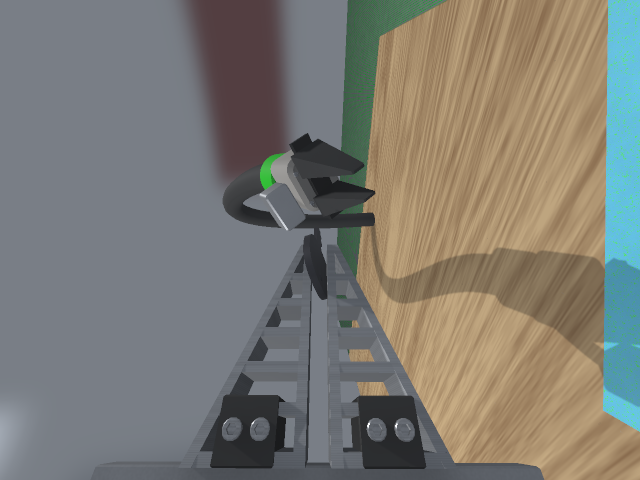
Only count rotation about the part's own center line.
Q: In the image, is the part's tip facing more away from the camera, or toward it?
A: away

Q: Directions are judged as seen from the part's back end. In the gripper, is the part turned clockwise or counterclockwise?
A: counterclockwise
